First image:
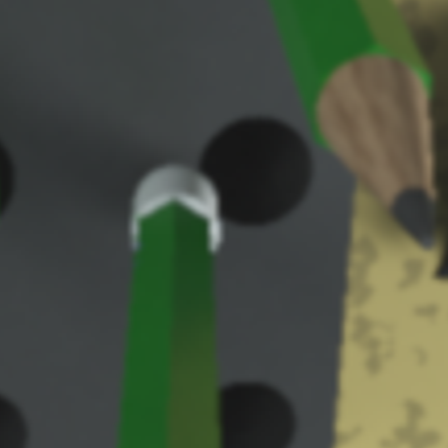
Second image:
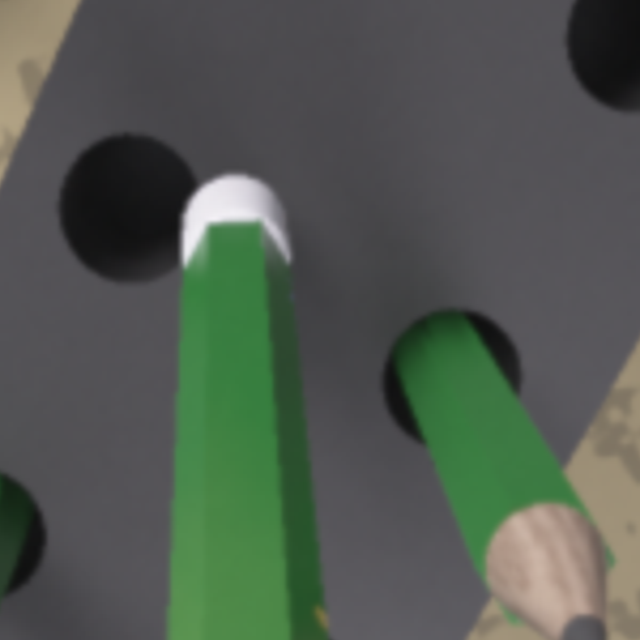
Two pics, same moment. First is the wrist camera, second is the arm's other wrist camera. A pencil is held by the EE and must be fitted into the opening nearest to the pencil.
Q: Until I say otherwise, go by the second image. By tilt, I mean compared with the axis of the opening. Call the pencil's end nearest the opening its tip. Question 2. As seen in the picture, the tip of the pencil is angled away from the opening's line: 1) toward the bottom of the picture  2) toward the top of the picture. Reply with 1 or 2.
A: 2
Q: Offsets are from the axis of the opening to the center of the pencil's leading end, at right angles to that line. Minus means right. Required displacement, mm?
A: 9.9 mm
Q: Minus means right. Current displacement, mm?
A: -9.9 mm
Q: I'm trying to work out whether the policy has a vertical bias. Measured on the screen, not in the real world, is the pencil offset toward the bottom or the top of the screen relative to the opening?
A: Bottom
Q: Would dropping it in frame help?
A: No
